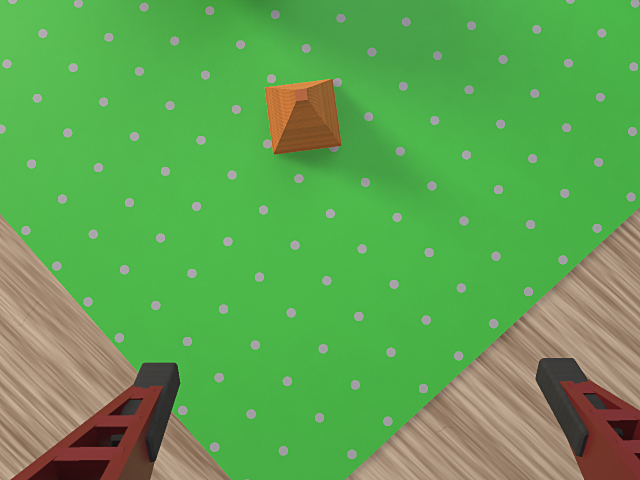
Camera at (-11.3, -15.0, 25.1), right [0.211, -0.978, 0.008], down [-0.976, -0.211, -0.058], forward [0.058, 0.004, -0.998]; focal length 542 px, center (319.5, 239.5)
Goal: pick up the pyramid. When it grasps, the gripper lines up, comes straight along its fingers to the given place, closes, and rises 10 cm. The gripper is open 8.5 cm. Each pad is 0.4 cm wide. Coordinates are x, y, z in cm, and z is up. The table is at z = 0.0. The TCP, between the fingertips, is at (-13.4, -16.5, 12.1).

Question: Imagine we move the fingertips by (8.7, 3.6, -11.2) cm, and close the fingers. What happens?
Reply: It's held firmly, and lifts cleanly.

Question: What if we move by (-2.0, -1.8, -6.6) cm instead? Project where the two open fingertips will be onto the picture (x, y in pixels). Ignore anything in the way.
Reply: (263, 403) and (500, 400)

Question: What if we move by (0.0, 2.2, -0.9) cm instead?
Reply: (103, 347) and (436, 343)

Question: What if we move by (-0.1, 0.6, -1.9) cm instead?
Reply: (174, 357) and (486, 354)

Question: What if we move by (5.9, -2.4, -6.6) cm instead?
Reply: (324, 193) and (556, 191)

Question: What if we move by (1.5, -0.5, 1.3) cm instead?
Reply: (204, 318) and (597, 314)

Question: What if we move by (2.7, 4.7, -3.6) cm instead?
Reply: (77, 230) and (354, 227)
